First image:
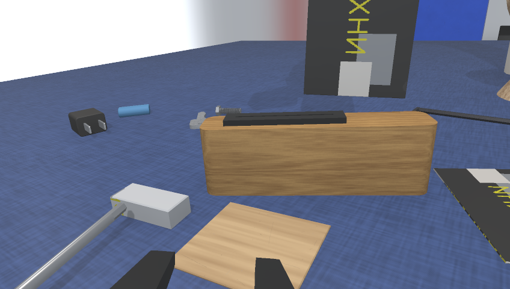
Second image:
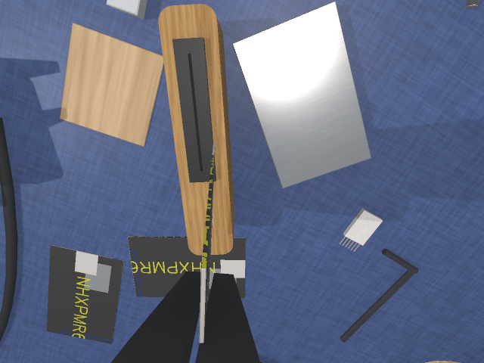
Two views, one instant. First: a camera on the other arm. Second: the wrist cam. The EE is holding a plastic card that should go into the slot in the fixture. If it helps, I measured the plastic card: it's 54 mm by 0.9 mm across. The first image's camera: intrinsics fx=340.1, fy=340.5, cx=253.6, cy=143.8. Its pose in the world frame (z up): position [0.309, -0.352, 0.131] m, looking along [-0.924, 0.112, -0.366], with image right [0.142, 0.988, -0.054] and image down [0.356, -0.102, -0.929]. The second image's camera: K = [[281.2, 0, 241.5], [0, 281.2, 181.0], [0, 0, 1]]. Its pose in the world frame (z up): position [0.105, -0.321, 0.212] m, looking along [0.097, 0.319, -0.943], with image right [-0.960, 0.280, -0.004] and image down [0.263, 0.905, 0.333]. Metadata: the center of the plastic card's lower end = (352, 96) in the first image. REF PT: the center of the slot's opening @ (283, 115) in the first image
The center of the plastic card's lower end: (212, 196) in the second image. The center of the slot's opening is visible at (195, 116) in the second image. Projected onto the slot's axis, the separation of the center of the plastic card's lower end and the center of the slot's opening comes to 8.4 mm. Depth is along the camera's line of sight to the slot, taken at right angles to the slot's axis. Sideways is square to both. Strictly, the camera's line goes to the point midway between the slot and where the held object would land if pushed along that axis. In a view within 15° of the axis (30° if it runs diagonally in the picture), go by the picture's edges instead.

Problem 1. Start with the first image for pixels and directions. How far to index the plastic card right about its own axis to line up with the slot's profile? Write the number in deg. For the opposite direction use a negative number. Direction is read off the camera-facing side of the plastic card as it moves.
7

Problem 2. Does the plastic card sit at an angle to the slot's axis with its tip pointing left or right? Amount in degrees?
left, 3°

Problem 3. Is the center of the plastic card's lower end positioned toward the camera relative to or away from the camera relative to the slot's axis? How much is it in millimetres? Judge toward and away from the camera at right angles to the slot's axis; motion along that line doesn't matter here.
away, 8.6 mm

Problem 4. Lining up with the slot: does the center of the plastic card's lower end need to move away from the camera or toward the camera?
toward

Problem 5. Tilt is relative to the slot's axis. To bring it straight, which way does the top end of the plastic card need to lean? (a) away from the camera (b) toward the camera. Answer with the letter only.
b
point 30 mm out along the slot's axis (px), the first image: (282, 60)
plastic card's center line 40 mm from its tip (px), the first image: (360, 18)
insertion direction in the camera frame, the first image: [0.05, 0.93, 0.37]
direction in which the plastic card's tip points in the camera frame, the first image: [-0.01, 0.95, 0.31]
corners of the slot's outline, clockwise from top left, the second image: (188, 56), (191, 55), (202, 168), (200, 169)
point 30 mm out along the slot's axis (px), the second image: (183, 125)
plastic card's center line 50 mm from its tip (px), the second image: (207, 262)
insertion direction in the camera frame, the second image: [0.00, -0.33, 0.94]
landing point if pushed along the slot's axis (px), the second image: (213, 190)
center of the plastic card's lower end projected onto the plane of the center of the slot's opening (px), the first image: (352, 110)
